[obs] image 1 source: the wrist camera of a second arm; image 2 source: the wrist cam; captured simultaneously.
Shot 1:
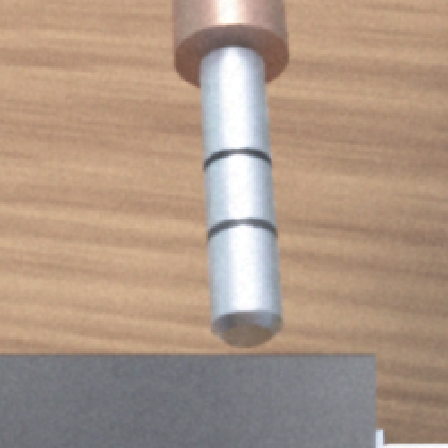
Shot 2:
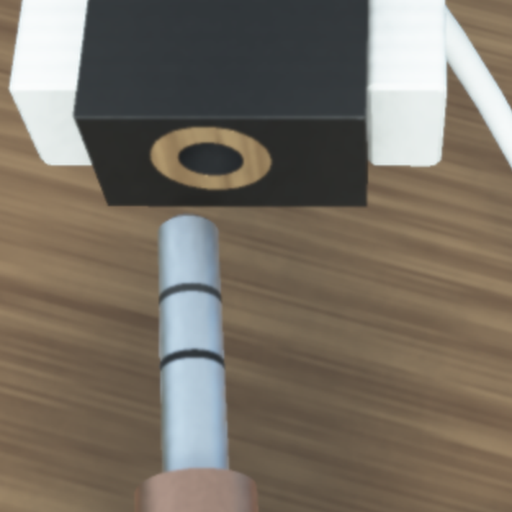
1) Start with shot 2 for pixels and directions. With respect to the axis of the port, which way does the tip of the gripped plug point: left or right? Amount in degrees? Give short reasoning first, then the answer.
Tip at (187, 225)
20 mm back along its center line: (193, 395)
If it were straight, that would be at (173, 404)
The difference has a component of 18.7 px right
At about 10.21 px/mm, that's 18.7 / 10.21 = 1.8 mm
Its rear end leans asin(1.8 / 20) = 5° that way, so its tip points left
Answer: left, 5°
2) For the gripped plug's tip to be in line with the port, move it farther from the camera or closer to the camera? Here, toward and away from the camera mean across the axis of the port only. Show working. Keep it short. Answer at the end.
Shot 2: tip at (187, 225), port at (210, 159)
Shot 1: tip at (247, 336), port at (215, 404)
Let g be the gap along the axis, d the offset away from shot 2's camera, and s the offset to the right in shot 2
s ≈ -1.9 mm
In shot 2 it looks 7.1 mm out along the axis: 0.86 g + 0.51 d = 7.1
In shot 1 it looks 5.9 mm out along the axis: 0.88 g - 0.46 d - 0.13 s = 5.9
Solving: g = 7.3 mm, d = 1.6 mm
Answer: closer
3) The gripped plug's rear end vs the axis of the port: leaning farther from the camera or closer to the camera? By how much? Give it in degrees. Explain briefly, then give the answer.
Tip at (187, 225)
20 mm back along its center line: (193, 395)
If it were straight, that would be at (173, 404)
The difference has a component of 7.6 px closer to the camera
At about 3.45 px/mm, that's 7.6 / 3.45 = 2.2 mm
Its rear end leans asin(2.2 / 20) = 6° that way, so its tip points farther from the camera
Answer: closer, 6°
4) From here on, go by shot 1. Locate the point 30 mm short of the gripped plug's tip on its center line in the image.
(231, 59)
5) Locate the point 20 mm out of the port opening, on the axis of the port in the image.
(231, 207)
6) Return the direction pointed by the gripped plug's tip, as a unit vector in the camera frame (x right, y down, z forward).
[0.11, 0.79, -0.60]
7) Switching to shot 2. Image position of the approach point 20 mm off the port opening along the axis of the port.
(198, 331)
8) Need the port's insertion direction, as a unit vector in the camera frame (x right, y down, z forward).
[0.02, -0.90, 0.43]
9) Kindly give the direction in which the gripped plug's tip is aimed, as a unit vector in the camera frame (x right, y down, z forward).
[-0.08, -0.85, 0.51]
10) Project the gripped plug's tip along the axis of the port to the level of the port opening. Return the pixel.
(192, 165)
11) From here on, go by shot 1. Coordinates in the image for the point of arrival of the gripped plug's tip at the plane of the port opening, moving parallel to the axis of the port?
(242, 412)
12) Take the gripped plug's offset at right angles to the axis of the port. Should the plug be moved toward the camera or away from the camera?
toward the camera
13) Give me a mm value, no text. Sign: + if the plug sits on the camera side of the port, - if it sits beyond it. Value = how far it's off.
-1.1
